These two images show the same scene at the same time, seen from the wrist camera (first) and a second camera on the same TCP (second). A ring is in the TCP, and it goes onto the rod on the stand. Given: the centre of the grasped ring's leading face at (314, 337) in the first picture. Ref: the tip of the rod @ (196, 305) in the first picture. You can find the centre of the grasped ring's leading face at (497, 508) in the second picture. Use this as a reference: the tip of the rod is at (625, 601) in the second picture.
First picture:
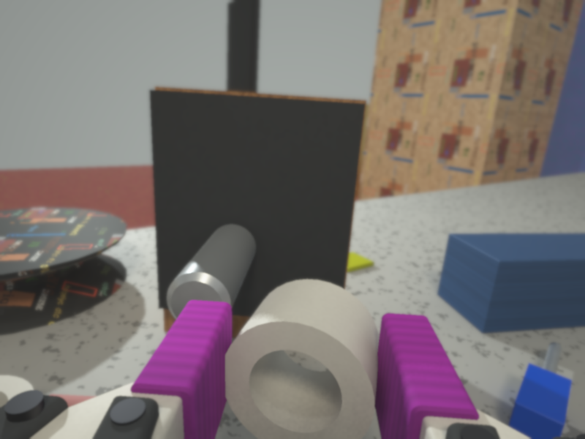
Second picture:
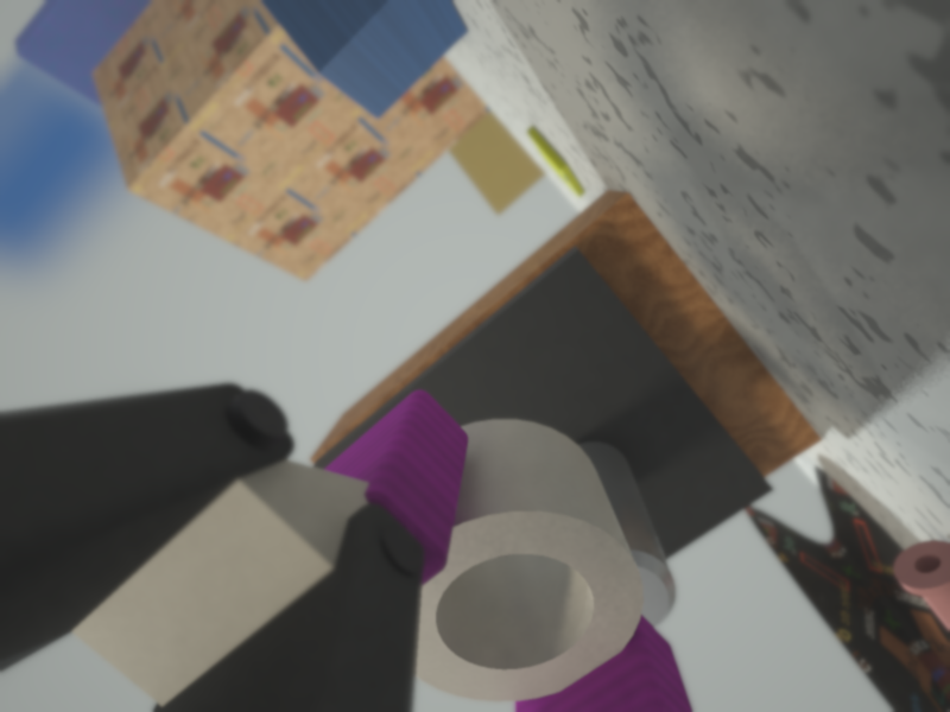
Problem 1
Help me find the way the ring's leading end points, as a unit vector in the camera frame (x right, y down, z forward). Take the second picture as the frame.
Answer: [-0.07, -0.42, 0.90]
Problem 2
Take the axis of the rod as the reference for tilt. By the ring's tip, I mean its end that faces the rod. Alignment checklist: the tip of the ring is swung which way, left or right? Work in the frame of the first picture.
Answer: right
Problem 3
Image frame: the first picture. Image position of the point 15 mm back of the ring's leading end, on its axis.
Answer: (301, 373)
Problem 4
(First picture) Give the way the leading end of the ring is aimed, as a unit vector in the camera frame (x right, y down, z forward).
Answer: [0.27, -0.26, 0.93]
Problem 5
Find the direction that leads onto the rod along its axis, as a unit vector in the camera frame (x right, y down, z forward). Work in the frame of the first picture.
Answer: [0.06, -0.28, 0.96]
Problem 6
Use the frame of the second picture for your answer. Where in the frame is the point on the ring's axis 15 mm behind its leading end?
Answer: (509, 578)
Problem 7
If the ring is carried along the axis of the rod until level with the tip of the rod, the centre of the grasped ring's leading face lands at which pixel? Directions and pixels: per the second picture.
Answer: (499, 471)
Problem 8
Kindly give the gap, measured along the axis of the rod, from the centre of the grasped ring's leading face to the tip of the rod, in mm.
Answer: 13
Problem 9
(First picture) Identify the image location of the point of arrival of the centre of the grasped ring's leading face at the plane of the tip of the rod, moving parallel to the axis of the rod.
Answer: (315, 312)
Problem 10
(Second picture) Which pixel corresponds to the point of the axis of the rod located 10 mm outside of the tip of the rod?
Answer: (635, 639)
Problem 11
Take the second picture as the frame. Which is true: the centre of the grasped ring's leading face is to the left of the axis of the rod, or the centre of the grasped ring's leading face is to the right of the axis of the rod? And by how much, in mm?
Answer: 20 mm left
